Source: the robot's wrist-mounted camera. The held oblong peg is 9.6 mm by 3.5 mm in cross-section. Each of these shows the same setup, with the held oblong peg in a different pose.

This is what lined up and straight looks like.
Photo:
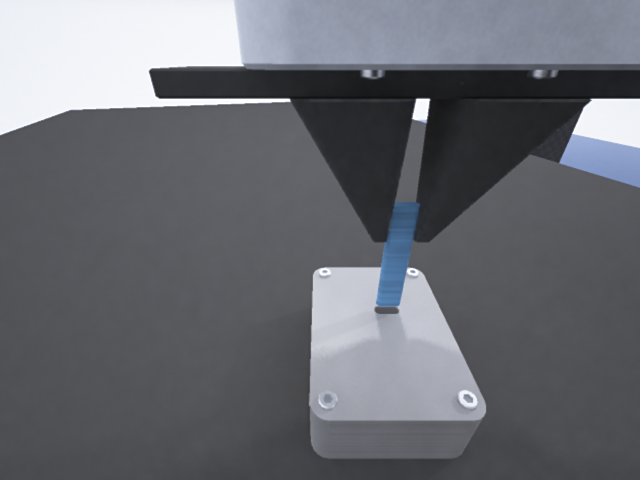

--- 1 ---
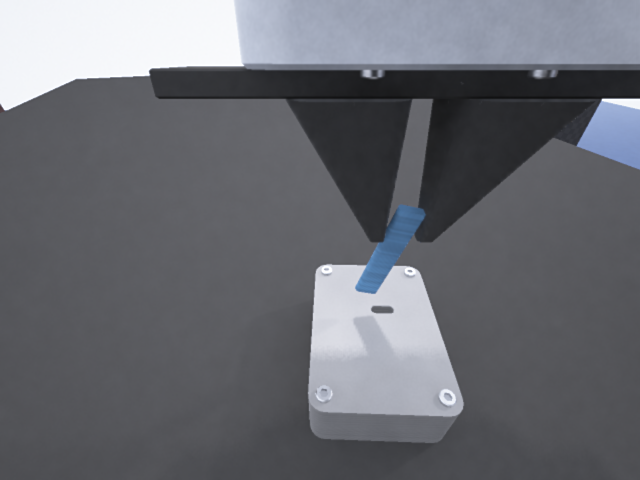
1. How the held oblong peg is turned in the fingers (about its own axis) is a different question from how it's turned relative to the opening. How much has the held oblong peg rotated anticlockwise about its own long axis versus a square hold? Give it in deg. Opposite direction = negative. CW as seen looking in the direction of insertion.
-1

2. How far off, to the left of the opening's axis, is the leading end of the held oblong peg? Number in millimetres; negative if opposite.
8.3

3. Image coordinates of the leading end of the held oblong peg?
(365, 289)
